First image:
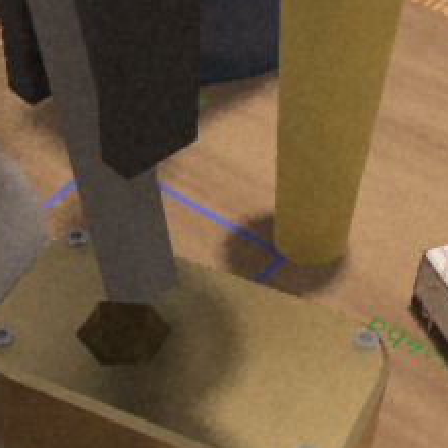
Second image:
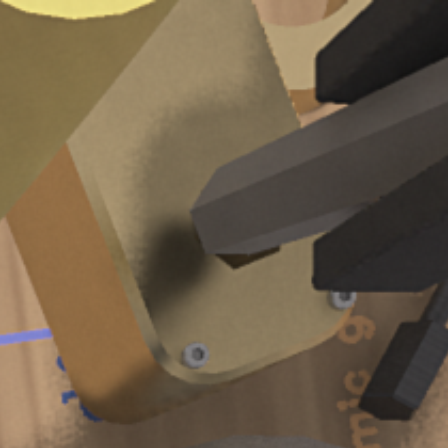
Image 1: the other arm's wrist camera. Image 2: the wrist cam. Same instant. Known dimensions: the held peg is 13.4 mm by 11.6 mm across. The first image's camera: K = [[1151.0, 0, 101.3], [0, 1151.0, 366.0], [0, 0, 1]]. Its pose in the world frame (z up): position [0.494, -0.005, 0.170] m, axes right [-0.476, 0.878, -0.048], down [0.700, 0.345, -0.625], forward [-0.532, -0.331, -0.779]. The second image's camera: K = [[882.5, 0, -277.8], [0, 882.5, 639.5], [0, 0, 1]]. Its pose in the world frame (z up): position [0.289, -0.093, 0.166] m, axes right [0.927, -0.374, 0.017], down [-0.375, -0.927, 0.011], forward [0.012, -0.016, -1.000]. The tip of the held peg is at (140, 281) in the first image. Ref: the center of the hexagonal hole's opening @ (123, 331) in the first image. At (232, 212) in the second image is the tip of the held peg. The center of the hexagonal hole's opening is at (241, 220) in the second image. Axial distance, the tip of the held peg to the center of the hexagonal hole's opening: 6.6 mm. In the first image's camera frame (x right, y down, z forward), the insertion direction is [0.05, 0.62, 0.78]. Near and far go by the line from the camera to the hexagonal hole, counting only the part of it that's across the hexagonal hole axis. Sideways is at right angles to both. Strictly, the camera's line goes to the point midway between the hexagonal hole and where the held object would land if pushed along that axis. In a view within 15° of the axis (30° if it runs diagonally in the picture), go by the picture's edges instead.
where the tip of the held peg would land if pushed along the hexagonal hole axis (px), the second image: (207, 232)
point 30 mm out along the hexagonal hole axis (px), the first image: (116, 193)
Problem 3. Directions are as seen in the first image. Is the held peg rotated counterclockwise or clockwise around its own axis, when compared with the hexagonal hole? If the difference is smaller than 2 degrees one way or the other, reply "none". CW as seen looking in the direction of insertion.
clockwise
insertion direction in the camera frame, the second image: [-0.02, -0.01, 1.00]
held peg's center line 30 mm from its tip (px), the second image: (387, 152)
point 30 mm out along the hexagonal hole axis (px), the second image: (389, 106)
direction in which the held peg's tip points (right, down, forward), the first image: [0.21, 0.73, 0.65]
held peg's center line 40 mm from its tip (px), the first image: (85, 53)
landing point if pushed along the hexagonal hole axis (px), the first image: (141, 308)
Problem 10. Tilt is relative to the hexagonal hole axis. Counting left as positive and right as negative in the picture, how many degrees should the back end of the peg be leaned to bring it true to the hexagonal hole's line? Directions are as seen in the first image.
-9.2°
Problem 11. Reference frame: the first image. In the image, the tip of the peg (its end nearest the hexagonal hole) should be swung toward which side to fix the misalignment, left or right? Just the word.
left
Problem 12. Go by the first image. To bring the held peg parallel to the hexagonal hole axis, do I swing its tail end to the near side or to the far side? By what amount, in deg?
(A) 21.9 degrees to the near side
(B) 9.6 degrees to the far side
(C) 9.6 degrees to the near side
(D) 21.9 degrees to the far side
C
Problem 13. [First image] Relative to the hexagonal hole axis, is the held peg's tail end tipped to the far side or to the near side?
far side
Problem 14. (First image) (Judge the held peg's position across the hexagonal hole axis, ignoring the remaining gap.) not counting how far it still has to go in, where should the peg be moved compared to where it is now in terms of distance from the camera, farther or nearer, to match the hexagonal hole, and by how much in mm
nearer, 4.8 mm
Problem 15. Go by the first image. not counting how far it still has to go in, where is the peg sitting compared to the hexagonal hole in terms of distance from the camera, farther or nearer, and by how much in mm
farther, 4.8 mm
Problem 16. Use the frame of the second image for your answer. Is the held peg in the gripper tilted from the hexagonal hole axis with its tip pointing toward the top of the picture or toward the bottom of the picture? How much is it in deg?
up, 11.2 degrees
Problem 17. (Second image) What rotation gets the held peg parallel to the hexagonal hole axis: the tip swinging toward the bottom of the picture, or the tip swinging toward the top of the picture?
down
